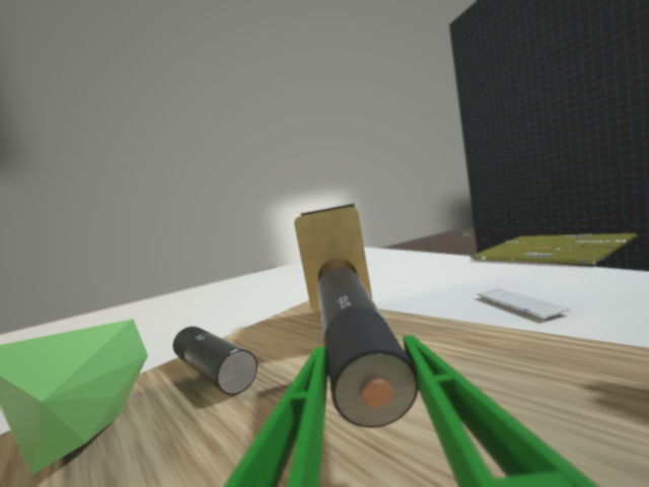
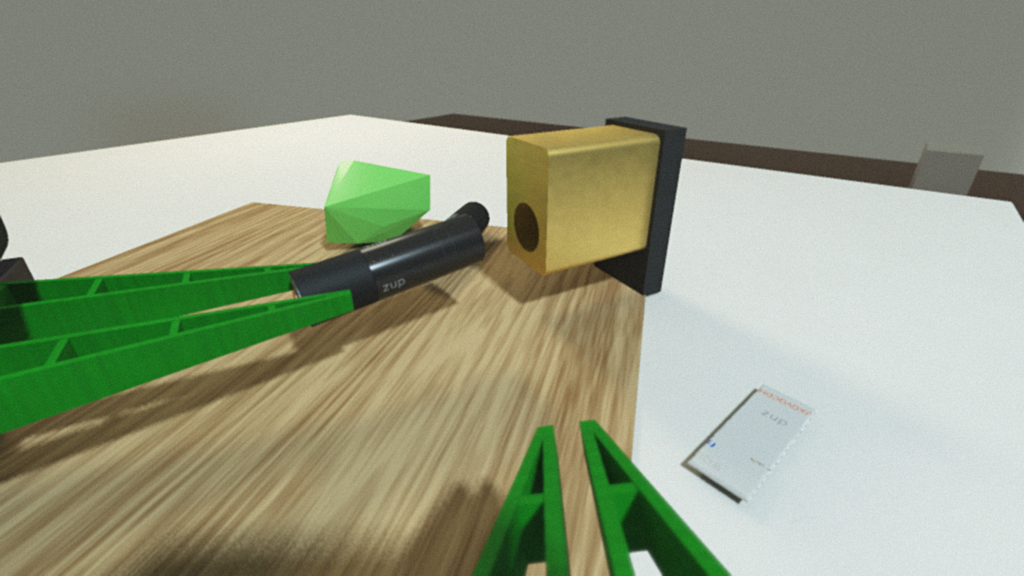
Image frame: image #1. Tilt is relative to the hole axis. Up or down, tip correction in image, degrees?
Down 5°
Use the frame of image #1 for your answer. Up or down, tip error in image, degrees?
Up 5°
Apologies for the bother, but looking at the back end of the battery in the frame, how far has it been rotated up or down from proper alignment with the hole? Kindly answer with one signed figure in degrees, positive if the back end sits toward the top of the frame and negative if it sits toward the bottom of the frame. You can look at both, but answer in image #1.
-5°
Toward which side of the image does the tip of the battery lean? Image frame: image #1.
Left
